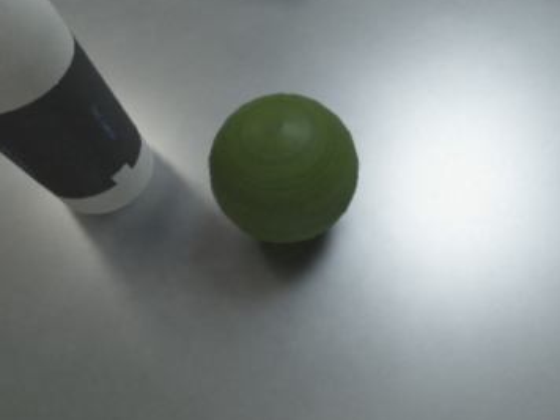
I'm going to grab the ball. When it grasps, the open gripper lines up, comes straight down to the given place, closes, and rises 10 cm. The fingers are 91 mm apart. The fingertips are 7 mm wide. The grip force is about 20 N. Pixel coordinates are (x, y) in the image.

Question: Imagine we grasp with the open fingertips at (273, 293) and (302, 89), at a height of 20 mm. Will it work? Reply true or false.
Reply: true
